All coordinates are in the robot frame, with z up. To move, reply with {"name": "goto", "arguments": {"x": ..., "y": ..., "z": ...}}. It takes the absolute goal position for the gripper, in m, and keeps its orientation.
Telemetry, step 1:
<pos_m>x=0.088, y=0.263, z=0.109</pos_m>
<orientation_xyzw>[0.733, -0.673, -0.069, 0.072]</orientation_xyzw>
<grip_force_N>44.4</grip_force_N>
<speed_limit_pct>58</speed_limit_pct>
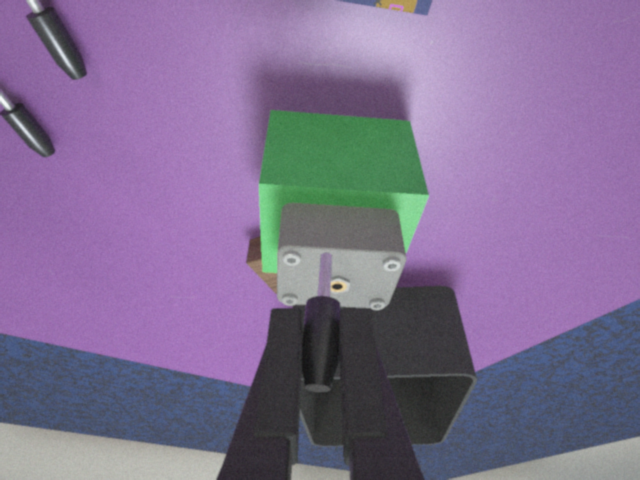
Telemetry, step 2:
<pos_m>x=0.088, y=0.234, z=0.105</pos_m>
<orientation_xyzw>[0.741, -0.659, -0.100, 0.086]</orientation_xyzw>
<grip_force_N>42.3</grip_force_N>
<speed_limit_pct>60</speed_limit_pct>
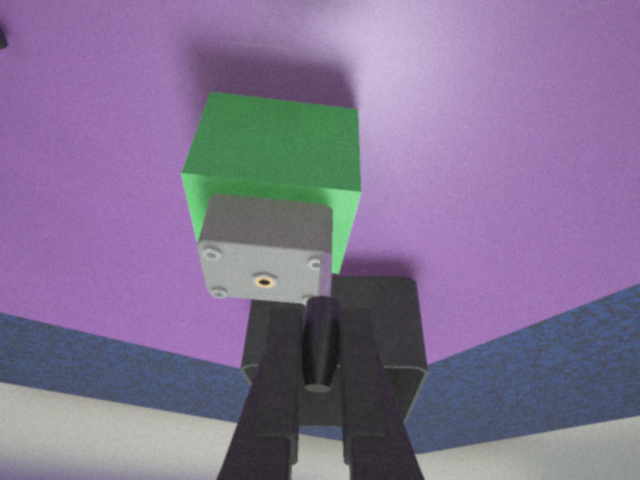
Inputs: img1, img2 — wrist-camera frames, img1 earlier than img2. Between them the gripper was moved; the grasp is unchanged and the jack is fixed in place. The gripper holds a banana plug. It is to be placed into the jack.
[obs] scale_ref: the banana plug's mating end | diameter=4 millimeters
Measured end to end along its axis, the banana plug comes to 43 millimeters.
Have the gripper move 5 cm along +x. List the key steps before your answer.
Now at x=0.088, y=0.234, z=0.105
Move by x=0.050, y=0.000, z=0.000
x: 0.088 + 0.050 = 0.138
y: 0.234 + 0.000 = 0.234
z: 0.105 + 0.000 = 0.105
=> {"name": "goto", "arguments": {"x": 0.138, "y": 0.234, "z": 0.105}}
